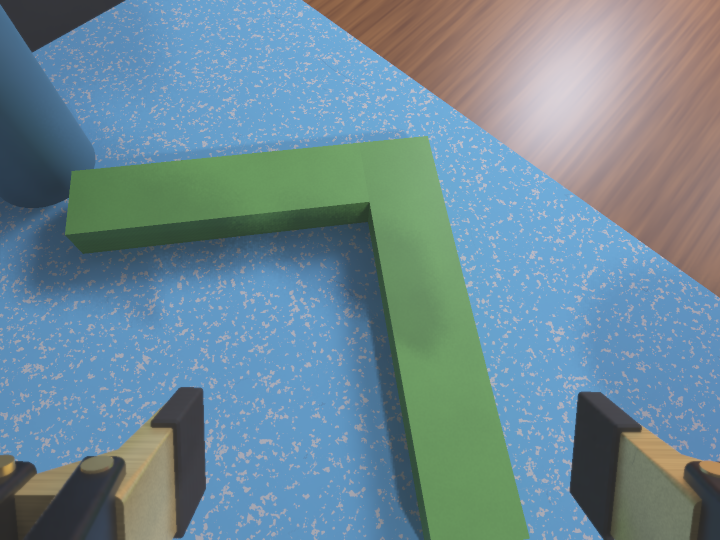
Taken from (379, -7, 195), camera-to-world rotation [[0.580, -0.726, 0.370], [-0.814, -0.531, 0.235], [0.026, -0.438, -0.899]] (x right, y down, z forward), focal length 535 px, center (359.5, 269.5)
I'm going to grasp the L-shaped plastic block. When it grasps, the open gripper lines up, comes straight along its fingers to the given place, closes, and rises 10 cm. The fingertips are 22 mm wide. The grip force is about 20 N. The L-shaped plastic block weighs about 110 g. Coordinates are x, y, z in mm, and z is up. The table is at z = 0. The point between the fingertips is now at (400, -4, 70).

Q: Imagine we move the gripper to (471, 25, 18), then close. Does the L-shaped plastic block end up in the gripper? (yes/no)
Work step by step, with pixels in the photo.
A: Open fingertips: (311, 252) and (531, 256)
Their height above the table: 18 mm
Way in: clear.
The fingers overlap it by 4 mm from their tips.
Width at the pads: 30 mm
Once gripped, the pads press on it about 10° from head-on.
Weight: about 110 g
Center of mass: (334, 261)
The pads can hold that.
Answer: yes

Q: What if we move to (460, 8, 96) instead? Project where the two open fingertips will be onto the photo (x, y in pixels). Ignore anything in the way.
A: (319, 165) and (679, 173)

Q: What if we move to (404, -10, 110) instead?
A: (188, 400) and (710, 405)

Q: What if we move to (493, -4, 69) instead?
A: (426, 170) and (707, 176)

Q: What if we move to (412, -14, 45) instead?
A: (285, 437) and (589, 440)

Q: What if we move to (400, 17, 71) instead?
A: (134, 382) and (489, 386)

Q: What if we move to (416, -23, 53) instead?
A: (319, 439) and (638, 442)

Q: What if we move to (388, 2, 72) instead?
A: (144, 466) and (525, 469)
